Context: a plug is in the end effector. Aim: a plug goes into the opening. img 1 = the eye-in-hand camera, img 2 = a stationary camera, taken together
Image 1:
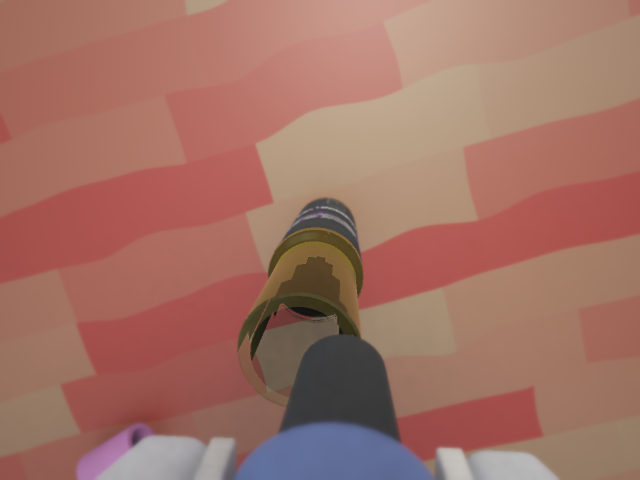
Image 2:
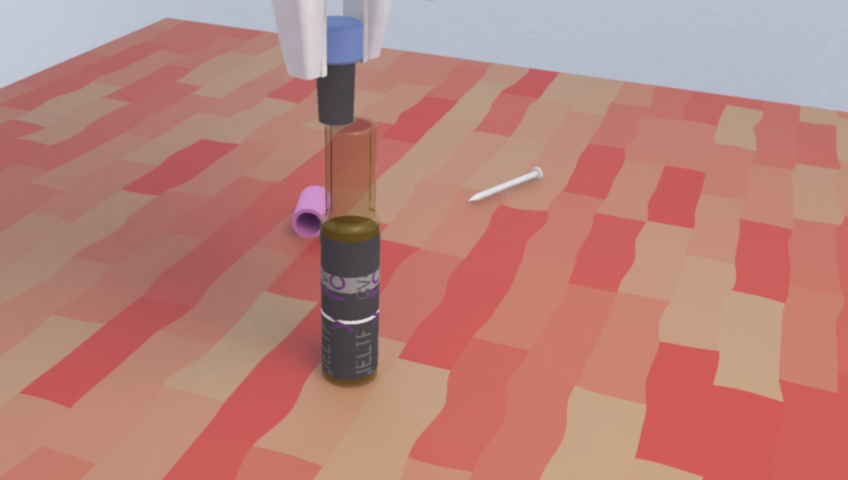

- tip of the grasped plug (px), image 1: (342, 374)
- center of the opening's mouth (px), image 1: (299, 353)
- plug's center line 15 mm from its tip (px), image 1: (338, 454)
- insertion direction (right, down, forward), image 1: [0.05, -0.21, 0.98]
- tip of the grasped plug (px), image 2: (336, 120)
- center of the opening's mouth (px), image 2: (350, 124)
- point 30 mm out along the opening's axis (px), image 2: (351, 39)
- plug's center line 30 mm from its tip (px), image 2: (335, 32)
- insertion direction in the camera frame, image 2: [-0.03, 0.89, 0.45]
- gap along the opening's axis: 2.9 mm
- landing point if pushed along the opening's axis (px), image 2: (336, 128)
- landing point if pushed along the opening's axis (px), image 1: (342, 364)
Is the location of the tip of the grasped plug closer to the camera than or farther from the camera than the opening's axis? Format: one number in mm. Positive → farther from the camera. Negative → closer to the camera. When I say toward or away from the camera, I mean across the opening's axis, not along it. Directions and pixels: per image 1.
0.8
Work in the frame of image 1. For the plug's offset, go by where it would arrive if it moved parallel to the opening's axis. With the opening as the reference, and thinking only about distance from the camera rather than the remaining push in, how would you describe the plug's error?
Further from the camera than the target
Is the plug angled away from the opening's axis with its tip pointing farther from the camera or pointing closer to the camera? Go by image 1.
closer
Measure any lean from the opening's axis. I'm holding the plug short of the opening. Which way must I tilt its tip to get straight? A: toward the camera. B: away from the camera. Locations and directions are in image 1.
B
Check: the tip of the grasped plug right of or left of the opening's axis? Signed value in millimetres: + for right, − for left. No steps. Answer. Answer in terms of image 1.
6.2
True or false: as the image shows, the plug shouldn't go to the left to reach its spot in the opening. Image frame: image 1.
False
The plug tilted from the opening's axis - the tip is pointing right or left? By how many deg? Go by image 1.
right, 1.4°
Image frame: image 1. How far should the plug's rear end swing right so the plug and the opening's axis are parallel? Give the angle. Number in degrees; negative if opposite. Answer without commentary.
1.4
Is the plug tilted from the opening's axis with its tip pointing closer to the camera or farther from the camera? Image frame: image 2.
closer
